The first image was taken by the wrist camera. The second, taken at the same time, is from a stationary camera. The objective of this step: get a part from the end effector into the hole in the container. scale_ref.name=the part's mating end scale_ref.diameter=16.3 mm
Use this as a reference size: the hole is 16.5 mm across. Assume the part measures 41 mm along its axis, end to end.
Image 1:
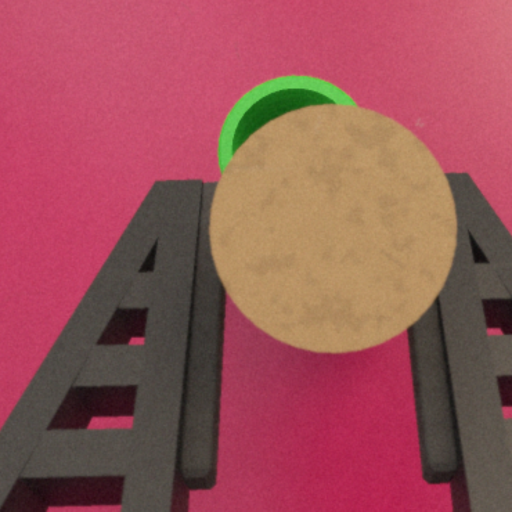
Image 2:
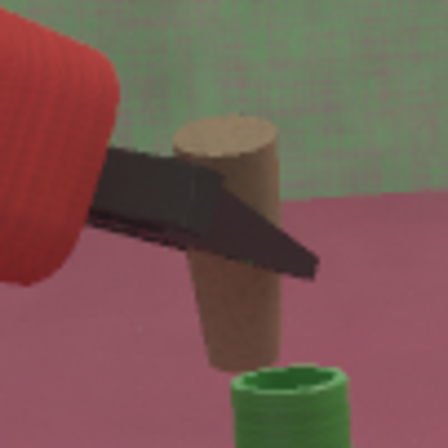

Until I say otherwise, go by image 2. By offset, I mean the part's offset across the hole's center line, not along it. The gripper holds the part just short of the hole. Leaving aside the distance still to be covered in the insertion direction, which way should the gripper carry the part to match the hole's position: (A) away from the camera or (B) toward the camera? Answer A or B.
A

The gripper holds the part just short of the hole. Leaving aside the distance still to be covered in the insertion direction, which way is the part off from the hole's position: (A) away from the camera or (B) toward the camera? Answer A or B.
B

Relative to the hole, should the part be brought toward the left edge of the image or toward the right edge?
It should be brought toward the right edge.

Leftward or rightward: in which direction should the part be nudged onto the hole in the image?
Rightward

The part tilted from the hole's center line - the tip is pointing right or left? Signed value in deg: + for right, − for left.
1.2

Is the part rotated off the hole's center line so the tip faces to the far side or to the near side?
far side

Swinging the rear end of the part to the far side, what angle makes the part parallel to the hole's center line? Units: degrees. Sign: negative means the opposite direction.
13.8
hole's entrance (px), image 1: (293,147)
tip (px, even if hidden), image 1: (298,224)
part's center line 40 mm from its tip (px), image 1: (333,227)
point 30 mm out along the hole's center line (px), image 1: (260,62)
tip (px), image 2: (244,357)
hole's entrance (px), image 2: (288,378)
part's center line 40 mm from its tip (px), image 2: (224,138)
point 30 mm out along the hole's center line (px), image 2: (278,206)
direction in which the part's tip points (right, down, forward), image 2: [0.04, 0.91, 0.42]
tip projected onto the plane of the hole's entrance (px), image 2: (246,392)
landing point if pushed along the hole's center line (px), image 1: (303,232)

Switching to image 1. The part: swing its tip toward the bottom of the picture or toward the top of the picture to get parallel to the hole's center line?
down

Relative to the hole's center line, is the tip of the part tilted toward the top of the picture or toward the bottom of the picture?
up

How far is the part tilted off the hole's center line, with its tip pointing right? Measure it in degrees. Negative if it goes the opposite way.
-9.2

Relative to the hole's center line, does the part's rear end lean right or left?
right
